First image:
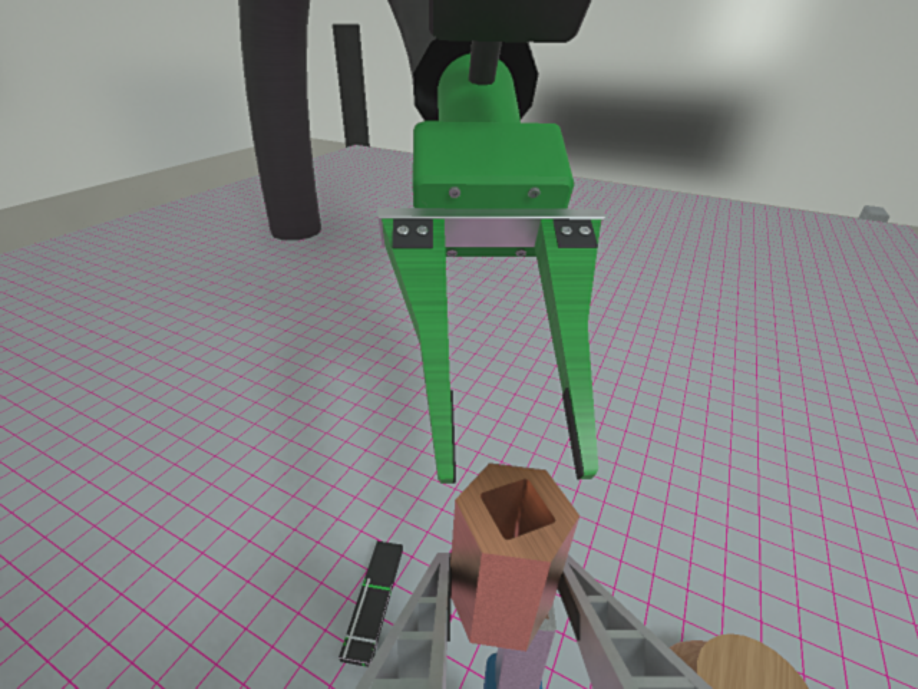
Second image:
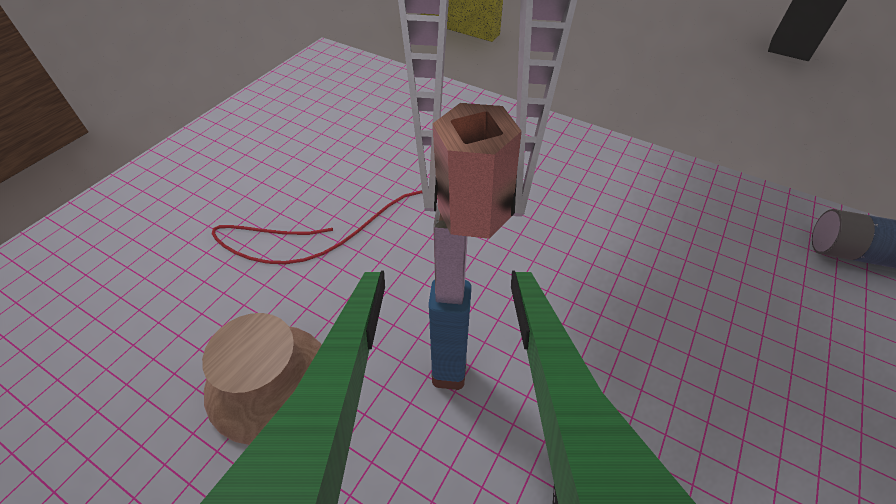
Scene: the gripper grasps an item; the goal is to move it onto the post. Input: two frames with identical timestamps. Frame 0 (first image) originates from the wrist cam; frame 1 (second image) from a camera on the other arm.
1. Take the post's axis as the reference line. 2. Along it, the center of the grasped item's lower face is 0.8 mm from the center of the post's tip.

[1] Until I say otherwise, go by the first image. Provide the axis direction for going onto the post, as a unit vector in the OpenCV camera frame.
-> [-0.02, 0.82, 0.57]
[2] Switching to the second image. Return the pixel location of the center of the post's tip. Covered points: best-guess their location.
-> (451, 212)
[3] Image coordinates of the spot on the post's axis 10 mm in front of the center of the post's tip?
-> (451, 193)
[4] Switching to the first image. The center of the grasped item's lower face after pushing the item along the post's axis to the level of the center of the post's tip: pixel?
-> (499, 600)
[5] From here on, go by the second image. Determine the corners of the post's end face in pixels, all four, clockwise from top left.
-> (439, 202), (466, 204), (464, 224), (436, 221)
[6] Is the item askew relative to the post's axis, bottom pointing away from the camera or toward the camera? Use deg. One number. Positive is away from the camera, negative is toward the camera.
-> 0.9
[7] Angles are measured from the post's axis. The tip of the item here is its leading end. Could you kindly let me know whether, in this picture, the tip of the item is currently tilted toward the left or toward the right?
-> The tip is tilted toward the right.
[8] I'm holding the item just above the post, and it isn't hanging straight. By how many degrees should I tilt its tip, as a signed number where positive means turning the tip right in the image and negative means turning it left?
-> -1.9°
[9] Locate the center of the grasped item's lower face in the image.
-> (474, 212)
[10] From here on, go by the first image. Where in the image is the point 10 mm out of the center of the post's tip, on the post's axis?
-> (535, 581)
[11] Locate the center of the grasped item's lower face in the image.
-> (499, 599)
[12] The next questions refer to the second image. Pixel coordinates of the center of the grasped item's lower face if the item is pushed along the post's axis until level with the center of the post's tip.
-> (474, 214)
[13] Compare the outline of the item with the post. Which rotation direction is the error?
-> Counterclockwise
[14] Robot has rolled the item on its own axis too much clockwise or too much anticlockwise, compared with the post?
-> anticlockwise
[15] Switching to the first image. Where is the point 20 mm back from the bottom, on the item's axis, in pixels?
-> (507, 556)
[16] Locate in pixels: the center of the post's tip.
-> (531, 601)
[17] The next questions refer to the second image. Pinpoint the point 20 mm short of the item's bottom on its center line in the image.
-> (475, 172)
